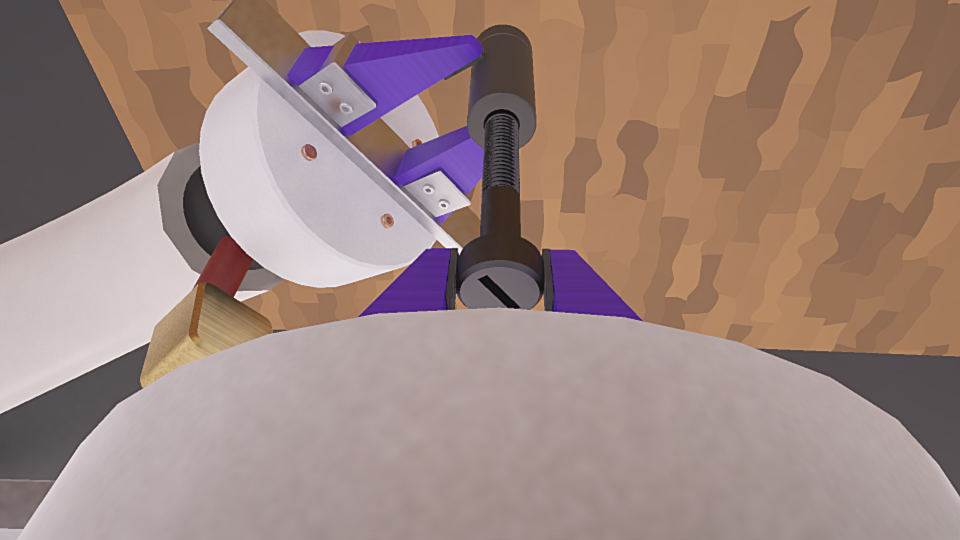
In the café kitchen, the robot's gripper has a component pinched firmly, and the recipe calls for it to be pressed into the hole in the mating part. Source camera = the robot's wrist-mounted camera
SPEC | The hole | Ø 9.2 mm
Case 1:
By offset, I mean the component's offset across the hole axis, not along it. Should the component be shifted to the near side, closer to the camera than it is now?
No

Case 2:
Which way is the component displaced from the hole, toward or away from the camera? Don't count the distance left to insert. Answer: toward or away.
toward
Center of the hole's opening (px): (501, 125)
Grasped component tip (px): (501, 127)
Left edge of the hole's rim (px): (483, 125)
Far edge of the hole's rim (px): (501, 140)
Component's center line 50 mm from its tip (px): (499, 293)
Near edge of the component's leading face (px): (501, 112)
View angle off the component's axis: 34°
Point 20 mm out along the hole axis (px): (501, 174)
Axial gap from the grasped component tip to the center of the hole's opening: 10.4 mm
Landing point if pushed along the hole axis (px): (501, 102)
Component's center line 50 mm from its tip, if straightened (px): (499, 293)
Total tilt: 0°
